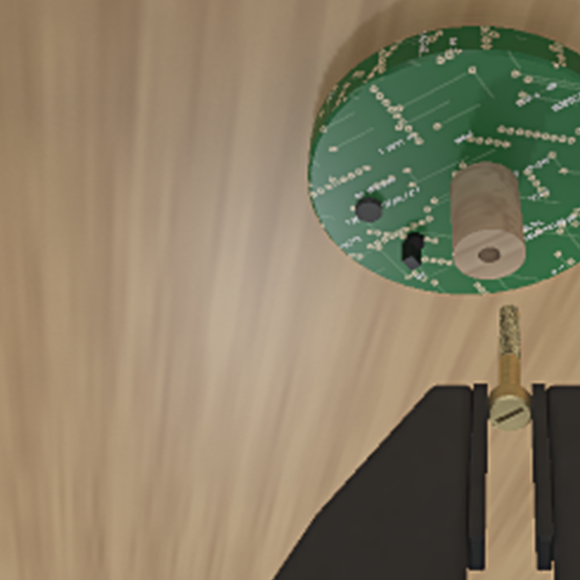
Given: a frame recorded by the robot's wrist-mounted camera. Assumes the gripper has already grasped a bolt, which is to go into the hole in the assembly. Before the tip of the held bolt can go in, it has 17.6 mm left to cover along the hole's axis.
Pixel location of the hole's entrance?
(489, 255)
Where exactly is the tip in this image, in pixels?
(509, 312)
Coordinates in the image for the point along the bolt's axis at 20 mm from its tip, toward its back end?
(509, 396)
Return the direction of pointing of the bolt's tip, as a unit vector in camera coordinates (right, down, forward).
[0.00, -0.53, 0.85]
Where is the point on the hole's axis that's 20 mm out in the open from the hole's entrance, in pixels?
(497, 353)
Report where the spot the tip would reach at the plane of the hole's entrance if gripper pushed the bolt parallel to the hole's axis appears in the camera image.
(501, 226)
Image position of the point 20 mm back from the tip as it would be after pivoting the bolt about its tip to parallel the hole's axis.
(519, 427)
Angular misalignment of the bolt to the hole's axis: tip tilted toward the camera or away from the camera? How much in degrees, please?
Away, 17.4°
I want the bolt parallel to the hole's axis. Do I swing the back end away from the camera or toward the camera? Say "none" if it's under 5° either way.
Away
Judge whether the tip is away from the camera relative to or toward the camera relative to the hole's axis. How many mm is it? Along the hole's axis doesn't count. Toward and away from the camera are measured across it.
Toward, 6.4 mm
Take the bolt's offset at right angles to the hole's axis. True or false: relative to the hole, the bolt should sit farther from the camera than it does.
True
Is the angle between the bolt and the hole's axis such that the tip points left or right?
Right
